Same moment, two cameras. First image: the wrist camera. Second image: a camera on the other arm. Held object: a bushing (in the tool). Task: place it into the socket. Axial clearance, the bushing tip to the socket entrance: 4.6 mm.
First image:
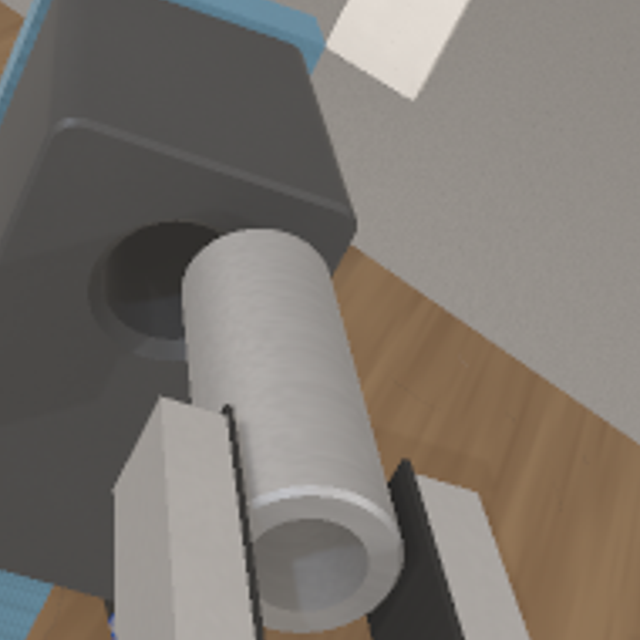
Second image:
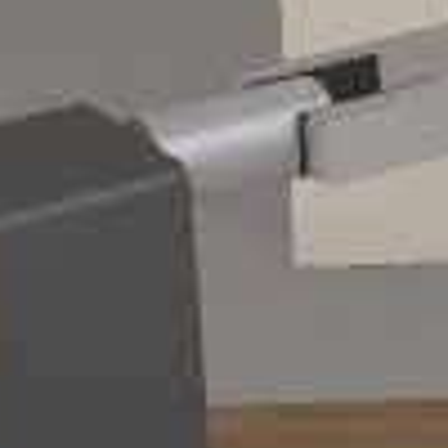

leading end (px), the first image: (256,291)
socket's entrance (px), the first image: (175,291)
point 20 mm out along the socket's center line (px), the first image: (188,447)
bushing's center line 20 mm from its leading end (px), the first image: (286,456)
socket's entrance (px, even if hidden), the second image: (135,228)
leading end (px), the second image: (141,167)
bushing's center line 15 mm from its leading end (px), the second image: (230,144)
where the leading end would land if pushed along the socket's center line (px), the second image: (113,174)
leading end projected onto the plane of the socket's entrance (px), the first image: (250,260)
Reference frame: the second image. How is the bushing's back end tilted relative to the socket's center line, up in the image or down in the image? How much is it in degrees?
0.0°
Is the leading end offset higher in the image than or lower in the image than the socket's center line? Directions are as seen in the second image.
higher
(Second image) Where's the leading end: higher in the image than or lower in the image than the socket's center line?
higher
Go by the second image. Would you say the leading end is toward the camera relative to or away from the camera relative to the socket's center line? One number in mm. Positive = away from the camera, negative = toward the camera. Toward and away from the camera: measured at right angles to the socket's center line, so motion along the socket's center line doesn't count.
+2.7
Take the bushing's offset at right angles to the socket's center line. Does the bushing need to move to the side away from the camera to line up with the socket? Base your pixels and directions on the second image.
No
